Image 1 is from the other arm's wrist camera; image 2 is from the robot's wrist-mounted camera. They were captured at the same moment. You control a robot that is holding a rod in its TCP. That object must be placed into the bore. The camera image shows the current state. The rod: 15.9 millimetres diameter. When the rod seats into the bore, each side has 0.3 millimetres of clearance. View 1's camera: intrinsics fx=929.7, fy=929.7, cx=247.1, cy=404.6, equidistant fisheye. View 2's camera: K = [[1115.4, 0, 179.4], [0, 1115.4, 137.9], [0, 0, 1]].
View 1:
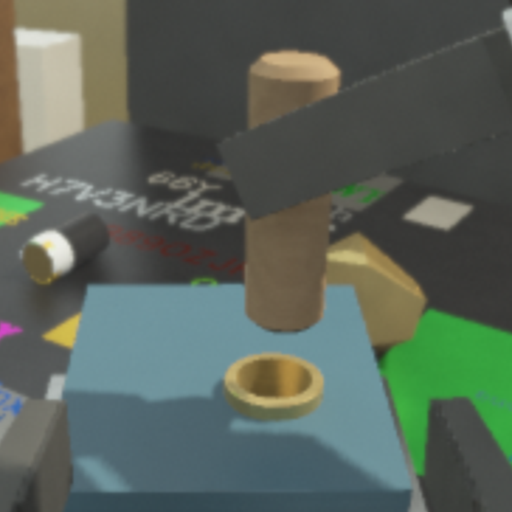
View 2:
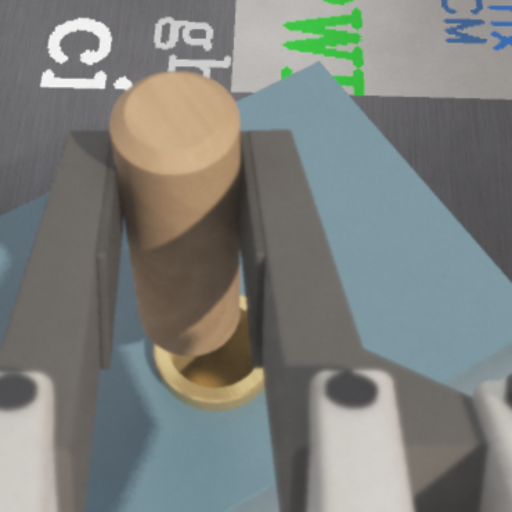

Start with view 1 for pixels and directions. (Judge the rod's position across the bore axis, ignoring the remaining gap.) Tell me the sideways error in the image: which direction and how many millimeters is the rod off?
Right, 1 mm
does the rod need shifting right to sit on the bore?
no
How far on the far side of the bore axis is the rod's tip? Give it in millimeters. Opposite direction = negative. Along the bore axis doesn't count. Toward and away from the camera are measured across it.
-5
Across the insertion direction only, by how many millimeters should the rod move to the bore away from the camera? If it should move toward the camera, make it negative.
+5 mm
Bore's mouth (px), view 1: [274, 377]
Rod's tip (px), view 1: [283, 319]
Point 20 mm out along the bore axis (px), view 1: [277, 294]
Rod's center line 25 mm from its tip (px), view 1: [288, 203]
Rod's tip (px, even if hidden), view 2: [190, 315]
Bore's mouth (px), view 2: [215, 343]
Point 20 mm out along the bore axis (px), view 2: [212, 286]
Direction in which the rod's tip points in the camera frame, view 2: [0.04, 0.59, 0.80]
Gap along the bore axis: 17 mm
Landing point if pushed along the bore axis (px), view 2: [193, 361]
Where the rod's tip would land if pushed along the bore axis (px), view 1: [280, 389]
